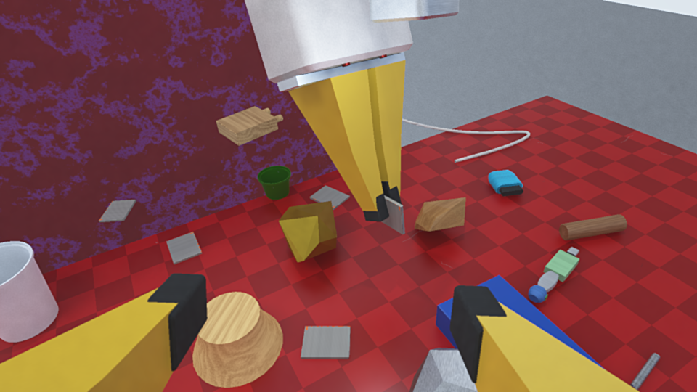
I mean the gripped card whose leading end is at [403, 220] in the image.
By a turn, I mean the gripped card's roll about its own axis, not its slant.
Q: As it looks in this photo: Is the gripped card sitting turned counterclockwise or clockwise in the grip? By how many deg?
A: Counterclockwise, 11°

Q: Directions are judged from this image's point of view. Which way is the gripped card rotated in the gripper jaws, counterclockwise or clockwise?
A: Counterclockwise
